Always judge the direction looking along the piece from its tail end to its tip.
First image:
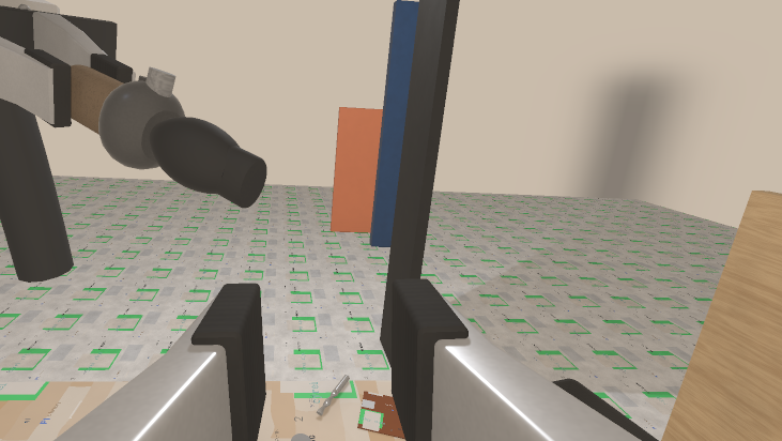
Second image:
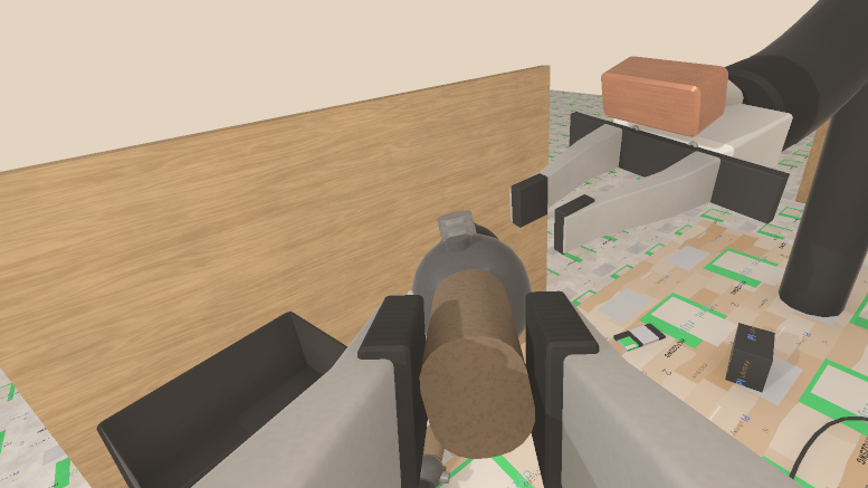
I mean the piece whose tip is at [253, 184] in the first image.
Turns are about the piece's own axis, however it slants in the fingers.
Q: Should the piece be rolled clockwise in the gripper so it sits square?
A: yes

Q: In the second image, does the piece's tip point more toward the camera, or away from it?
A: away
